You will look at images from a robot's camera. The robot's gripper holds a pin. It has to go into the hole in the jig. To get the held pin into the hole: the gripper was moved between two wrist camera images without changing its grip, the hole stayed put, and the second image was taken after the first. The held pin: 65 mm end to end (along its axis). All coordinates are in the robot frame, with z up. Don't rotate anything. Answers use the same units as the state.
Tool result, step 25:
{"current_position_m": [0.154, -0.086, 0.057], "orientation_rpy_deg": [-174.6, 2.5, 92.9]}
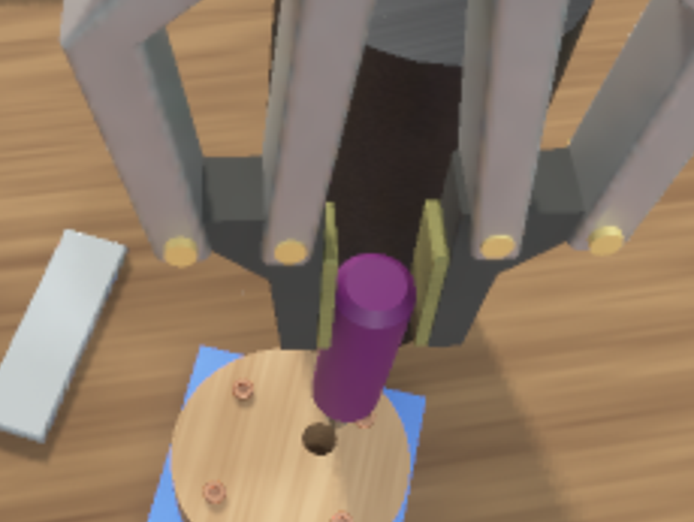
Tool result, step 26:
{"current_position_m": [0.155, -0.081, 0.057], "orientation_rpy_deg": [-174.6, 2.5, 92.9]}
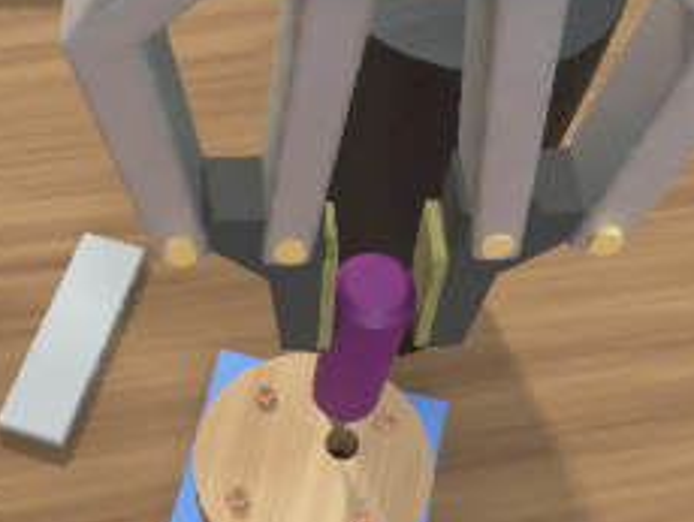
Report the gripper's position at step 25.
[0.154, -0.086, 0.057]
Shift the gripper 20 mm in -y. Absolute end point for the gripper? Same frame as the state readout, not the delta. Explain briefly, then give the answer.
Now at [0.155, -0.081, 0.057]
Move by [0.000, -0.020, 0.000]
x: 0.155 + 0.000 = 0.155
y: -0.081 - 0.020 = -0.101
z: 0.057 + 0.000 = 0.057
Answer: [0.155, -0.101, 0.057]
